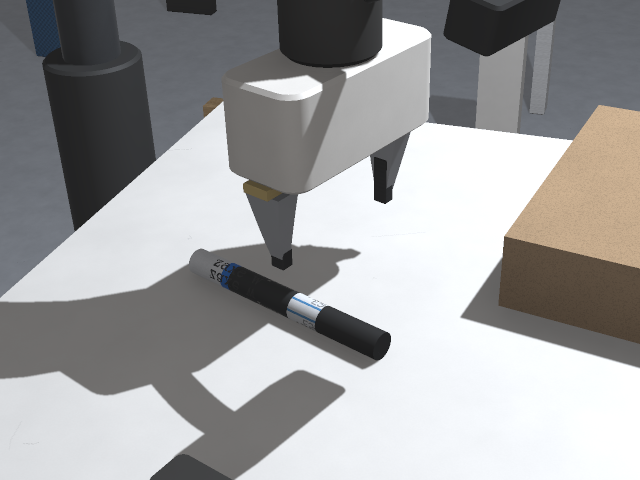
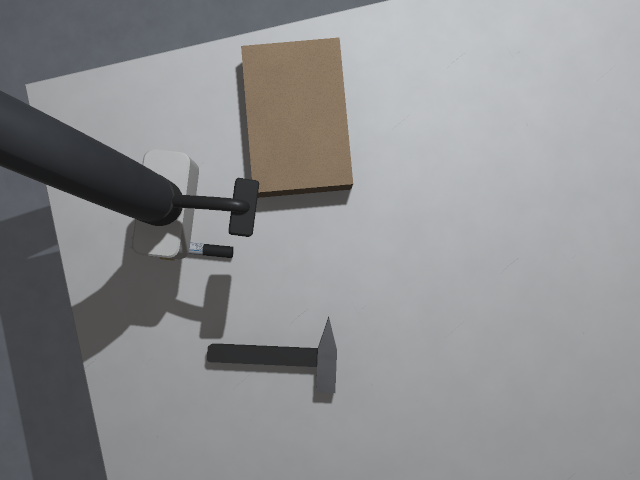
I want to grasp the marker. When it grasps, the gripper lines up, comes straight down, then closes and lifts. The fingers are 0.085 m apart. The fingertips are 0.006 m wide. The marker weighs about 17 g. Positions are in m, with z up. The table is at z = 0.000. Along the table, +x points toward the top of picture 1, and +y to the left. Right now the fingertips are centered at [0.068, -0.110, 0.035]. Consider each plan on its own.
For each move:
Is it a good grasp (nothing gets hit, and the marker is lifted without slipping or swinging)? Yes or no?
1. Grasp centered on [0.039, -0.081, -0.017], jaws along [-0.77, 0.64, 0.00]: No
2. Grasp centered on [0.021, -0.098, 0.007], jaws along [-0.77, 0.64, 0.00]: Yes
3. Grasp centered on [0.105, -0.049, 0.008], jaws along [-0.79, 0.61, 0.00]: No
